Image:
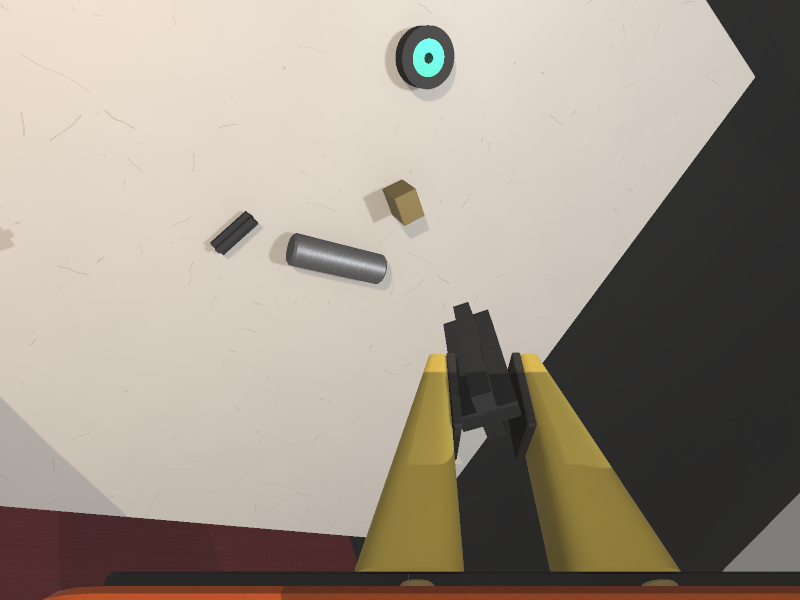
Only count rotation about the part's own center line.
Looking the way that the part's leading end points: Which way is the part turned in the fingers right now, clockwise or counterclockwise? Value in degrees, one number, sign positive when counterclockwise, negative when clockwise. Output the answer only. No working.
21
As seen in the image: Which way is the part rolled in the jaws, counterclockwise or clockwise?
counterclockwise
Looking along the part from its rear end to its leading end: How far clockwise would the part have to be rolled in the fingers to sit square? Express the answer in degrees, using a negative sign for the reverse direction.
21
